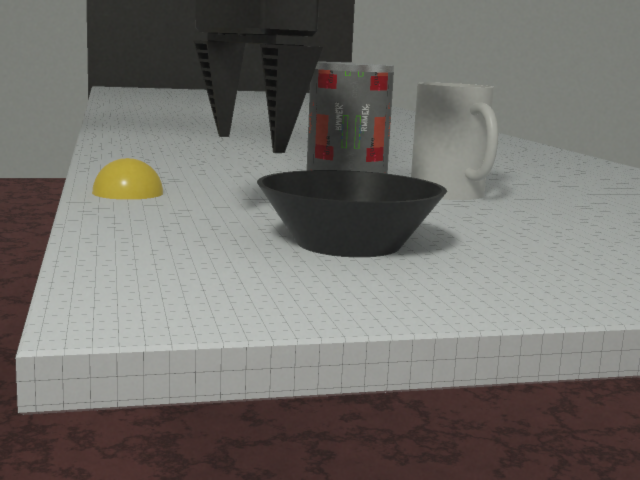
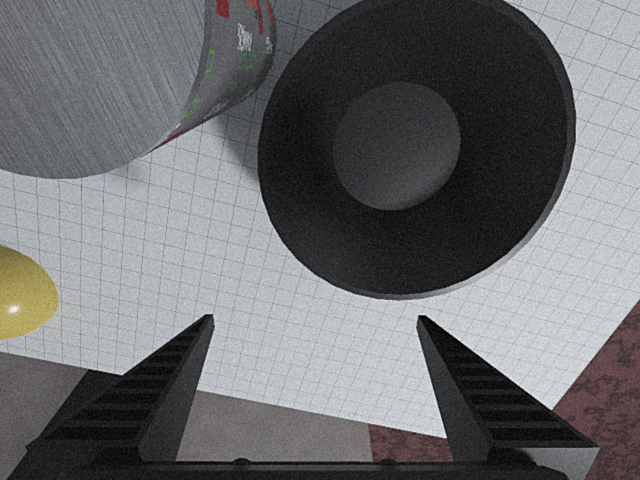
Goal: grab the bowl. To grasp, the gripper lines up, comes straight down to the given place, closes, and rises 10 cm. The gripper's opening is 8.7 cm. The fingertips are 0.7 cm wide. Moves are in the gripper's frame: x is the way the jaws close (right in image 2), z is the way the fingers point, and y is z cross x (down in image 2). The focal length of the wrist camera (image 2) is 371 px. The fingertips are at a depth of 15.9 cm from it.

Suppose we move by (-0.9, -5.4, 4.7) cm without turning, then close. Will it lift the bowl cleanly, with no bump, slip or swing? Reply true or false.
false

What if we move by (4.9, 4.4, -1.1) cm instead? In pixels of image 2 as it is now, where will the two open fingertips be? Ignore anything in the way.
(326, 413) and (516, 414)

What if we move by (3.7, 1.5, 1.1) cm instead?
(301, 332) and (483, 332)

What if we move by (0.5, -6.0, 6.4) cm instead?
(242, 148) and (412, 149)

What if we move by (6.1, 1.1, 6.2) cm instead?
(346, 270) and (492, 271)
